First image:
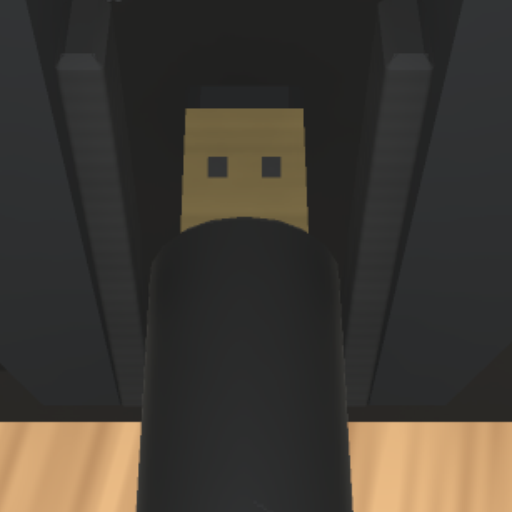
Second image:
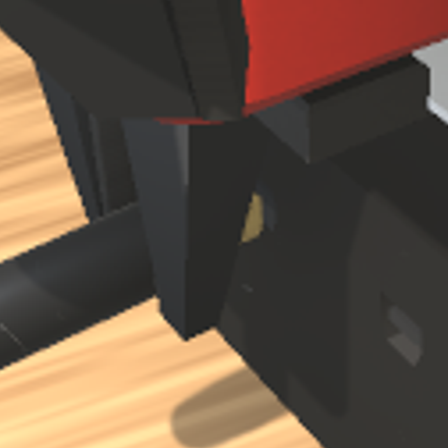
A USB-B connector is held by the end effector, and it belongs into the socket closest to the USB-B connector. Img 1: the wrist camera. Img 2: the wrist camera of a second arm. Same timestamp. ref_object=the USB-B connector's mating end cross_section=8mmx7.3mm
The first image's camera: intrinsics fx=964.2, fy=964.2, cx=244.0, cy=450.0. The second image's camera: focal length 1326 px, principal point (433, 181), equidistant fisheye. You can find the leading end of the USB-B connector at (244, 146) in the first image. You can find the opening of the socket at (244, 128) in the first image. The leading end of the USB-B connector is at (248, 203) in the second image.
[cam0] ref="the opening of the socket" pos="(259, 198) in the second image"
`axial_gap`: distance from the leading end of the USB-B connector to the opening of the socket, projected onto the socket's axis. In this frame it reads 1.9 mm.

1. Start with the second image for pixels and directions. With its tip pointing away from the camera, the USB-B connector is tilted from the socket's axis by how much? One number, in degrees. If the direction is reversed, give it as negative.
0

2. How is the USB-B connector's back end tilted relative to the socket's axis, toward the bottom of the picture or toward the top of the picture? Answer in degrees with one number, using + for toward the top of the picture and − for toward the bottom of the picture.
0

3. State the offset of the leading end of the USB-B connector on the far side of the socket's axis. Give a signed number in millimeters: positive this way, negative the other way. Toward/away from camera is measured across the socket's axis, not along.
0

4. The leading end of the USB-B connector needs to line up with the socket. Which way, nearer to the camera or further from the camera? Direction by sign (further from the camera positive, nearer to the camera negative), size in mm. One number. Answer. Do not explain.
0
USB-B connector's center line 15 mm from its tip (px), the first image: (244, 315)
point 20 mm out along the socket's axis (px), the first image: (244, 356)
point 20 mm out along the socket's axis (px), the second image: (133, 256)
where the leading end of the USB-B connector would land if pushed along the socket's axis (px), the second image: (259, 198)
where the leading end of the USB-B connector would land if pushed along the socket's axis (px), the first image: (244, 127)
